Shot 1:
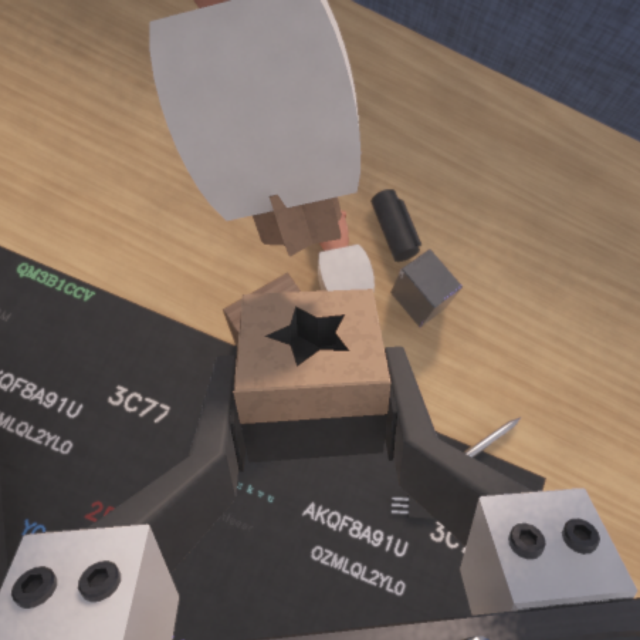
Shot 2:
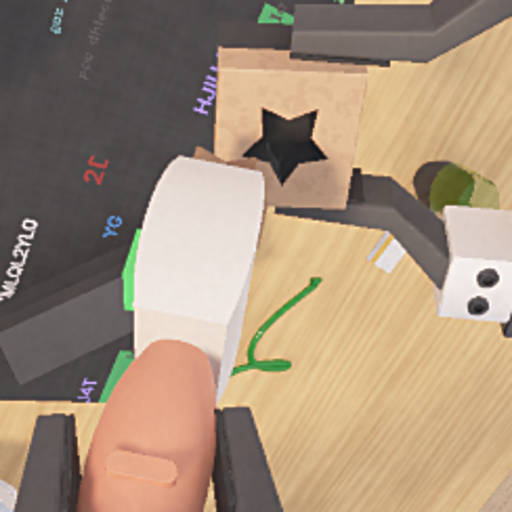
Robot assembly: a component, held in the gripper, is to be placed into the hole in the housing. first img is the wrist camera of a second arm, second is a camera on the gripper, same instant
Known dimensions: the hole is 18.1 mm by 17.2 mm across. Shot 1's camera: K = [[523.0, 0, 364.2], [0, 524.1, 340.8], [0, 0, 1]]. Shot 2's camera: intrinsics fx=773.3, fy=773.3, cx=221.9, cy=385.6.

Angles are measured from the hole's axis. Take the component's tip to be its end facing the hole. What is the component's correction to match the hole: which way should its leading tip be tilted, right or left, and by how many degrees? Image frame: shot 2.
Left, 12 degrees

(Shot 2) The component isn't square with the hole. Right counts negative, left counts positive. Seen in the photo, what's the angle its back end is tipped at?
12°

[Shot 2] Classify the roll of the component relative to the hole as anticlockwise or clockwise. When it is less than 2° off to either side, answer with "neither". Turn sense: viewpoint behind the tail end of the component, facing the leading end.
Clockwise

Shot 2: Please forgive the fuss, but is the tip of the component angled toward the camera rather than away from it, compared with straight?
Yes

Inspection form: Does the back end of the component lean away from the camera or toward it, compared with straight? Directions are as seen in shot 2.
The back end leans 12° away from the camera.

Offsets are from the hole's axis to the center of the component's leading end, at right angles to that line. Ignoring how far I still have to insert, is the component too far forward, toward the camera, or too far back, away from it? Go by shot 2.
It's too far forward.

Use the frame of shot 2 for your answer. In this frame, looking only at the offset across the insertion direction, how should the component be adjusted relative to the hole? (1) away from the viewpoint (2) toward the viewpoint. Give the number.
1

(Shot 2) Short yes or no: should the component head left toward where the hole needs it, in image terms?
No

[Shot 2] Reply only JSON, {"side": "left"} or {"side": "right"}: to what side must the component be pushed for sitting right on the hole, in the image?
{"side": "right"}
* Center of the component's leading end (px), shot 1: (306, 235)
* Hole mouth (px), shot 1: (310, 333)
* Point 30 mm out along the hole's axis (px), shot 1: (303, 202)
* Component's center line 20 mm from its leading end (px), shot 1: (276, 134)
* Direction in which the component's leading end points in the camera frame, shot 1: [0.21, 0.79, 0.57]
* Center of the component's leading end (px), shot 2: (224, 181)
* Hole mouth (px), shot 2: (286, 144)
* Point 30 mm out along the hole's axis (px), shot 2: (296, 229)
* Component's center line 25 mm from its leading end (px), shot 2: (197, 284)
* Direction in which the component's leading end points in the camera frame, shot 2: [0.18, -0.83, 0.52]
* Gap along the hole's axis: 15.4 mm
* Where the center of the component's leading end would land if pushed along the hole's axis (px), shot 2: (223, 141)
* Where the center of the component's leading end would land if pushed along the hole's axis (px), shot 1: (309, 295)
